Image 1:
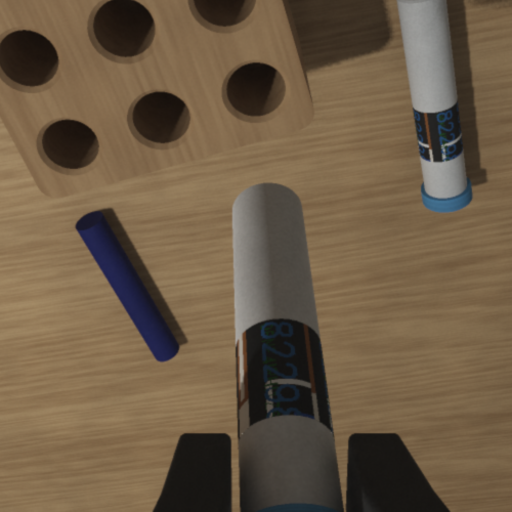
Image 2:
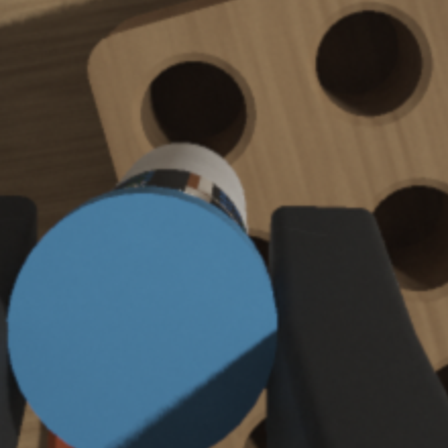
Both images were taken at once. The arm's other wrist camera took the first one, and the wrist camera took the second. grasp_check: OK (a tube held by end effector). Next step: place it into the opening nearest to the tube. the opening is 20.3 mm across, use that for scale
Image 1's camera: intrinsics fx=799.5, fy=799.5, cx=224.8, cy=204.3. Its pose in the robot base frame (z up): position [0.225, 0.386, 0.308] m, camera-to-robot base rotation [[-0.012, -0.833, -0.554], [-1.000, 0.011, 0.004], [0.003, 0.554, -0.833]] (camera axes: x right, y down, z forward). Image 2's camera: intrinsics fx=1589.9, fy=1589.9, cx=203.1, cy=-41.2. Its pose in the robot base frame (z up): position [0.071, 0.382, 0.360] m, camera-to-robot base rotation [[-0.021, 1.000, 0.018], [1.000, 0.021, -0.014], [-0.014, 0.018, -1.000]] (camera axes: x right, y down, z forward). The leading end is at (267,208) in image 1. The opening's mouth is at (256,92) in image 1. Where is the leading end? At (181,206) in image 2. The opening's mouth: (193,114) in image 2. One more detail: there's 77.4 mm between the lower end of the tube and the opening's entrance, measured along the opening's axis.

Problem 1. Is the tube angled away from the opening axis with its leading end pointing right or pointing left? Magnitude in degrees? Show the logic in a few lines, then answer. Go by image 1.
Leading end at (267,208)
50 mm back along its center line: (279,355)
If it were straight, that would be at (278,343)
The difference has a component of 0.1 px left
At about 4.82 px/mm, that's 0.1 / 4.82 = 0.0 mm
Its tail end leans asin(0.0 / 50) = 0° that way
So: 0 degrees
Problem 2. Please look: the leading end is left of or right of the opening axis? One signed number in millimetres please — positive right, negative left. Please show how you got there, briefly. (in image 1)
Leading end at (267,208), opening at (256,92)
Gap along the axis ≈ 77.4 mm
Pushed straight in, it lands at (256,81)
Its miss has a component of 1.1 px right
Scale that way ≈ 2.94 px/mm
Offset = 1.1 / 2.94 = 0.4 mm
So: 0.4
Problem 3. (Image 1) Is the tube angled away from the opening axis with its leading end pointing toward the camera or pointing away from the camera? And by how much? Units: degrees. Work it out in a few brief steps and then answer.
Leading end at (267,208)
50 mm back along its center line: (279,355)
If it were straight, that would be at (278,343)
The difference has a component of 12.8 px away from the camera
At about 3.52 px/mm, that's 12.8 / 3.52 = 3.6 mm
Its tail end leans asin(3.6 / 50) = 4° that way, so its leading end points toward the camera
So: toward, 4 degrees
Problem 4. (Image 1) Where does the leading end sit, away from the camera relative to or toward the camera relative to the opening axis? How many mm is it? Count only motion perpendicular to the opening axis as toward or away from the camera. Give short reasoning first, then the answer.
Leading end at (267,208), opening at (256,92)
Gap along the axis ≈ 77.4 mm
Pushed straight in, it lands at (256,81)
Its miss has a component of 10.7 px toward the camera
Scale that way ≈ 2.68 px/mm
Offset = 10.7 / 2.68 = 4.0 mm
So: toward, 4.0 mm
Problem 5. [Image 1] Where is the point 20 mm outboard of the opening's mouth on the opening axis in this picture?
(258,119)
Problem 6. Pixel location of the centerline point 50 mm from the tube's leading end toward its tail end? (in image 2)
(166,253)
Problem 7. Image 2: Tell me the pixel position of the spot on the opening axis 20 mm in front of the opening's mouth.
(191,128)
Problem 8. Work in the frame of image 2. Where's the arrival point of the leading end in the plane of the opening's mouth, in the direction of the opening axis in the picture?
(192,136)
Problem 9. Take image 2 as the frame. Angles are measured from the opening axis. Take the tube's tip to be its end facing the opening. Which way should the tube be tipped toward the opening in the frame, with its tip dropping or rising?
rising
